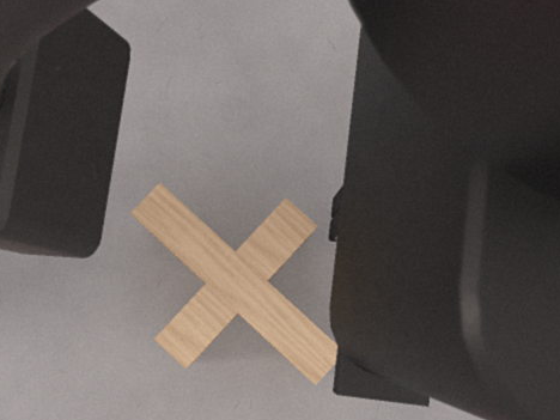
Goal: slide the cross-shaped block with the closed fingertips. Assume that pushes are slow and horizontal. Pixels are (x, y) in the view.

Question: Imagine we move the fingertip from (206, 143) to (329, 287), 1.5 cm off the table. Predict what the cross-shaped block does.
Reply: It slides, and turns clockwise by about 55° (seen from above).
